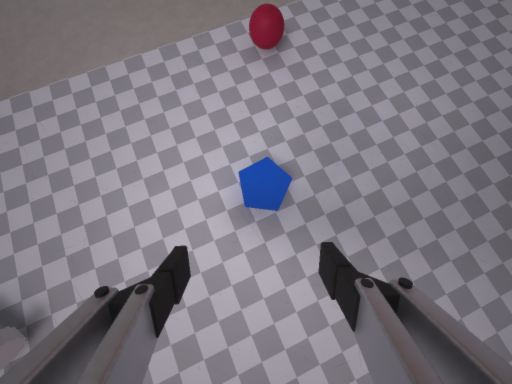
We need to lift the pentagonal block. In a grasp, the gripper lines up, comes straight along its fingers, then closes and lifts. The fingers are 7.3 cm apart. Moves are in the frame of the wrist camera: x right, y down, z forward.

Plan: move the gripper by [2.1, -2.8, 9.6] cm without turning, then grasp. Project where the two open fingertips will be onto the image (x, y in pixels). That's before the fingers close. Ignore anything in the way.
[240, 202] and [310, 200]

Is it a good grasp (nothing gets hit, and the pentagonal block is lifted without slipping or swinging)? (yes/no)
yes
